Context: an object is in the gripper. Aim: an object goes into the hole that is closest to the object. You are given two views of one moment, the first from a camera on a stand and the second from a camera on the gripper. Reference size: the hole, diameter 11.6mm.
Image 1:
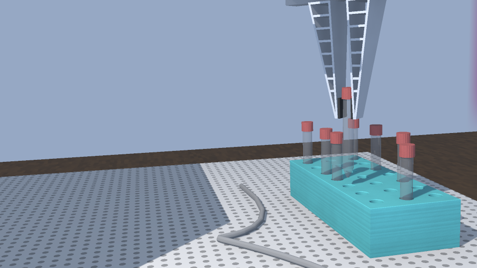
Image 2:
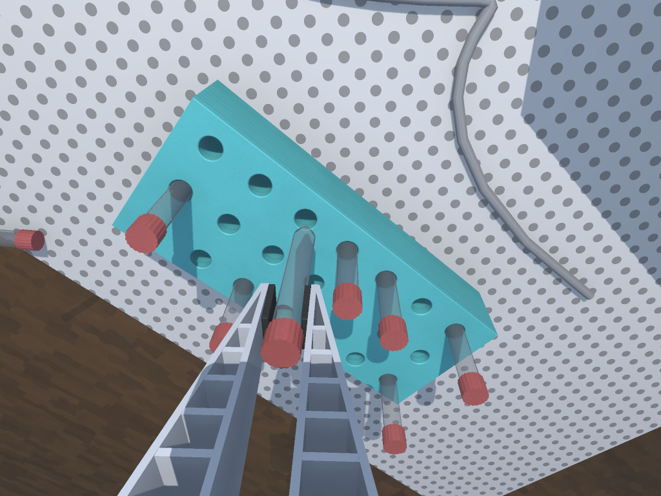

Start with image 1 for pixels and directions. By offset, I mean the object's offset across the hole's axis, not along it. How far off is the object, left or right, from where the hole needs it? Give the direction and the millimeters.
1 mm left
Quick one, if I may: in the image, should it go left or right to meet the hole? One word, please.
right
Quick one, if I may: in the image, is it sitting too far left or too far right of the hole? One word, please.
left
